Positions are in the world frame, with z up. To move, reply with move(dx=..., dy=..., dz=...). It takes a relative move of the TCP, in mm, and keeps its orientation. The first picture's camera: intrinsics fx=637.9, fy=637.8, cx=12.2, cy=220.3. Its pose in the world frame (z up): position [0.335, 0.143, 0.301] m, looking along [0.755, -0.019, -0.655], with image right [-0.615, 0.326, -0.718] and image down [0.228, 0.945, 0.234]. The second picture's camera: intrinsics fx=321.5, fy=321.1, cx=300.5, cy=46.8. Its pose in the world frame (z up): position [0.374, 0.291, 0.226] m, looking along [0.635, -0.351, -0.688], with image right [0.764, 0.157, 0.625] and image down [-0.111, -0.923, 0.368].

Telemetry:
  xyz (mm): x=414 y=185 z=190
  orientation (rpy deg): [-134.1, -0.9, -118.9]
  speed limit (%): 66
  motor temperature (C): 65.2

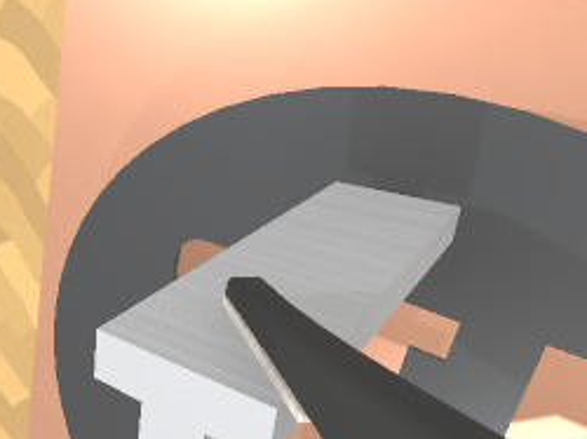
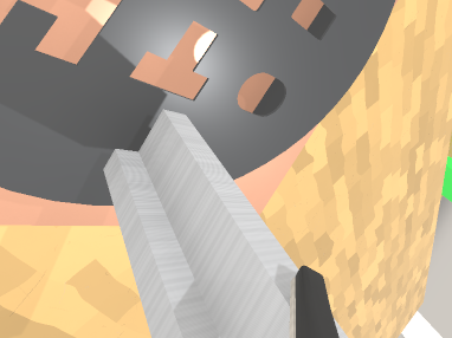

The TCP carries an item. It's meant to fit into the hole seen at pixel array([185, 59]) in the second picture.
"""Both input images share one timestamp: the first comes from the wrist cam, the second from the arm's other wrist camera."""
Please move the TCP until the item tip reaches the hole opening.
move(dx=17, dy=36, dz=-12)
